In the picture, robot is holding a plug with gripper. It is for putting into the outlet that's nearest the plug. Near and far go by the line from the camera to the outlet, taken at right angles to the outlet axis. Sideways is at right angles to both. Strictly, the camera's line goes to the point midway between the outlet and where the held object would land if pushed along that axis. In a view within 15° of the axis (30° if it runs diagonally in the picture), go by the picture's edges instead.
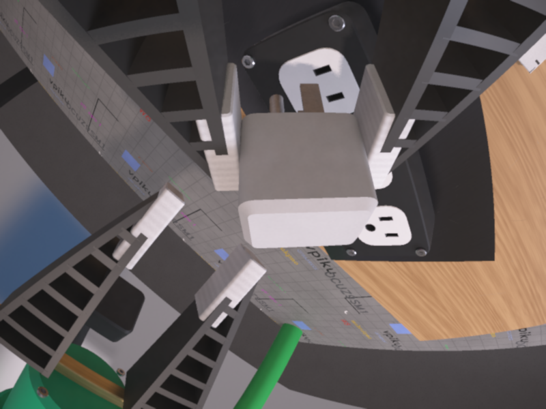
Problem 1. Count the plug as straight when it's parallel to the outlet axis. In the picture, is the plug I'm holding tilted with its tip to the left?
Yes
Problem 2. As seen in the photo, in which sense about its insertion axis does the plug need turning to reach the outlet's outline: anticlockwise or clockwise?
anticlockwise
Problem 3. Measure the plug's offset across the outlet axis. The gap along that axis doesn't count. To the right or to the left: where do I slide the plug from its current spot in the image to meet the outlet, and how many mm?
To the right, 4 mm
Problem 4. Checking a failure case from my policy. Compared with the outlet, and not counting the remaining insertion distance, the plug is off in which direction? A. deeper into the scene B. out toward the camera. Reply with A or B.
B
